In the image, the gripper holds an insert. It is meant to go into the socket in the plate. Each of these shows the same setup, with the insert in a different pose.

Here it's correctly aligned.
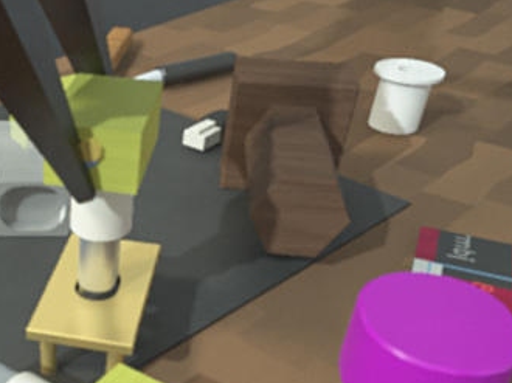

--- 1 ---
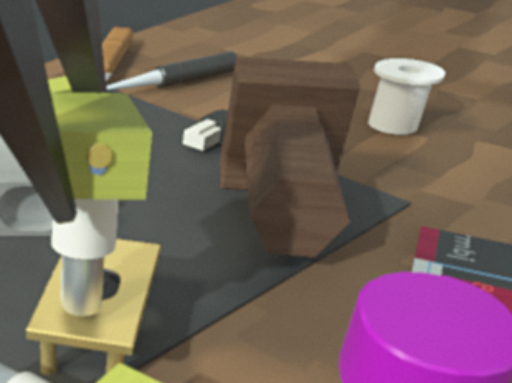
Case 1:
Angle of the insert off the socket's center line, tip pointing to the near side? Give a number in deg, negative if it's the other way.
7
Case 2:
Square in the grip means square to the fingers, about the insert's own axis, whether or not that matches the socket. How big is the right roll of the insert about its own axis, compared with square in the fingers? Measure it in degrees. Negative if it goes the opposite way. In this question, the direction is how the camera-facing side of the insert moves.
19
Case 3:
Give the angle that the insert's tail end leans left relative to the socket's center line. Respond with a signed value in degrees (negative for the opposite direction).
-1
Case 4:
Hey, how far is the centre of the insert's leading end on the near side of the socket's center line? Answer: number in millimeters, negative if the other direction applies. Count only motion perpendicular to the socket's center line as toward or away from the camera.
15.2
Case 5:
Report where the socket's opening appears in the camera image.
(98,283)
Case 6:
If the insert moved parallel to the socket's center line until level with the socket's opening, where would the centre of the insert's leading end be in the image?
(80,310)

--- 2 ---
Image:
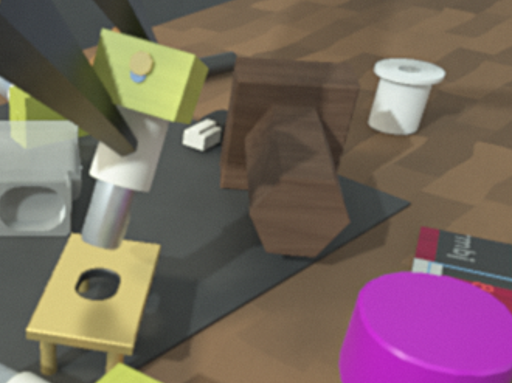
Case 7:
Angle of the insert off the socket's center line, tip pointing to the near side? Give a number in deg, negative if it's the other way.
19
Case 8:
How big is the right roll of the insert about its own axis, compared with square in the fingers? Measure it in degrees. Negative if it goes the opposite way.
-13
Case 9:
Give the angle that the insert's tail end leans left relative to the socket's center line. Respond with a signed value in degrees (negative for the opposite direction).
-14
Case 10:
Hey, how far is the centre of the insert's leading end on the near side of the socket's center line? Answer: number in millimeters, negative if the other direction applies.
0.0
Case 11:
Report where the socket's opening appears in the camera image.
(98,283)
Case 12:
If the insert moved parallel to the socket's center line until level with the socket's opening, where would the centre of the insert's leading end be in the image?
(99,283)

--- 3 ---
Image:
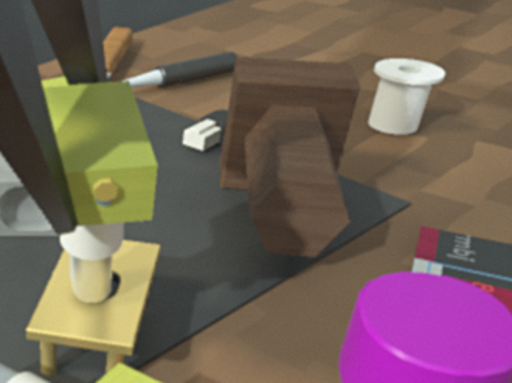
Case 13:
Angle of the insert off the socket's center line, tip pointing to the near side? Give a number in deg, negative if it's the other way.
-11
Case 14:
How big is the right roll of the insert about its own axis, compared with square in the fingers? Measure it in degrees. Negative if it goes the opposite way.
22
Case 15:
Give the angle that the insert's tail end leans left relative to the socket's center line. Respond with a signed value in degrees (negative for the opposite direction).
1
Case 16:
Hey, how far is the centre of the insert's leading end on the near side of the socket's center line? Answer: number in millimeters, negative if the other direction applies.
4.2
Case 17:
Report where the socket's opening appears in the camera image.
(98,283)
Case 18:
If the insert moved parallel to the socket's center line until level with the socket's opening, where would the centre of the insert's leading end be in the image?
(90,290)

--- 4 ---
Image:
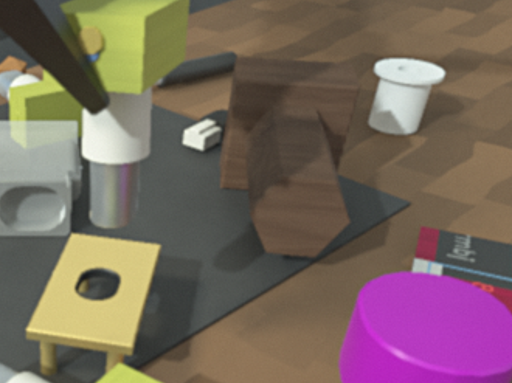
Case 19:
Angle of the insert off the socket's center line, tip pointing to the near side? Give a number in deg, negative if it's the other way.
6
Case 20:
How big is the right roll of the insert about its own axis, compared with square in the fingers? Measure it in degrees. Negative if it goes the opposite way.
-9
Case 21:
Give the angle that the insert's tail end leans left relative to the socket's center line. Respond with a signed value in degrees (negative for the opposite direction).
2
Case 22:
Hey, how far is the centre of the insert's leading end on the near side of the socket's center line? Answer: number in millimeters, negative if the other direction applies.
5.7
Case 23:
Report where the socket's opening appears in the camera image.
(98,283)
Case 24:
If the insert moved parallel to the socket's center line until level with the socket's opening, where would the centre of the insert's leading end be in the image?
(109,294)

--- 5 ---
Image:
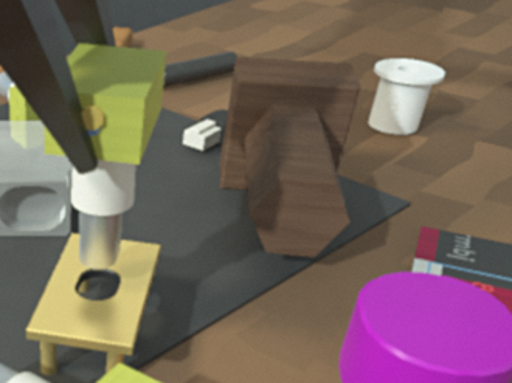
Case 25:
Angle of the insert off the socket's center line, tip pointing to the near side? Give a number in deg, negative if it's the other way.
0
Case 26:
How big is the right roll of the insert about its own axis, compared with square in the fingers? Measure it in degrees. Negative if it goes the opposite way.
0
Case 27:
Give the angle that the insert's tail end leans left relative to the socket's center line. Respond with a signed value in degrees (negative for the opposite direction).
0
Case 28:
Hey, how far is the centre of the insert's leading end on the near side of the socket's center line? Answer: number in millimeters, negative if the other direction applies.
-0.3
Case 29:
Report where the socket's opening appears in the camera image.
(98,283)
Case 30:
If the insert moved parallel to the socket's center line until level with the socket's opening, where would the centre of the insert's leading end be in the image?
(98,283)

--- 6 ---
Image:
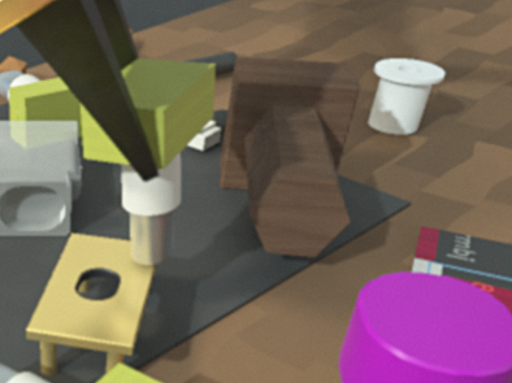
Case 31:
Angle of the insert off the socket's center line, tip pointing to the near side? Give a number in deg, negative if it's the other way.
0
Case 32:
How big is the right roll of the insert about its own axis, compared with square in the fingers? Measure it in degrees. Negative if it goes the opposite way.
-25
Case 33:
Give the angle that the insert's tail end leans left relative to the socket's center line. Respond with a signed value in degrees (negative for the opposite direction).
6
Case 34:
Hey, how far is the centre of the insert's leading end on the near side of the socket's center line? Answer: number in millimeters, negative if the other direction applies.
-19.2
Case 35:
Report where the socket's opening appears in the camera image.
(98,283)
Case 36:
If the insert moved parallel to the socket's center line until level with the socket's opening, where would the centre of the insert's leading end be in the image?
(152,255)

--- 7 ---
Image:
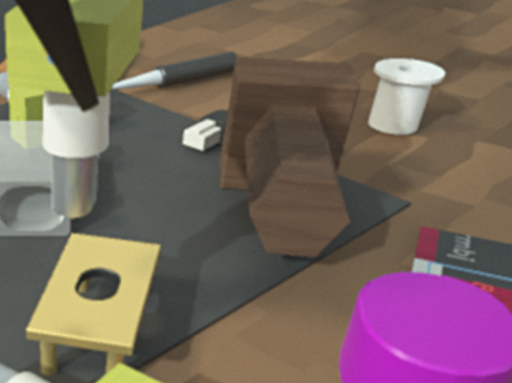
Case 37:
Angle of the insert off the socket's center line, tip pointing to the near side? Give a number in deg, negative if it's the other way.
0
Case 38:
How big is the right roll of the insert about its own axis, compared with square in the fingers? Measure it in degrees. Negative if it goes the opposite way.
-24
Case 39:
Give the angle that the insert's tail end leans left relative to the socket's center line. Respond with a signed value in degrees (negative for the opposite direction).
0
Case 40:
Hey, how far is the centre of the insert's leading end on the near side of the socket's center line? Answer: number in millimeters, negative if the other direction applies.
-2.1
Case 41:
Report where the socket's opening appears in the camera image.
(98,283)
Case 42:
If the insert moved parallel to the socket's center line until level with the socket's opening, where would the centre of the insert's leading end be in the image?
(72,279)
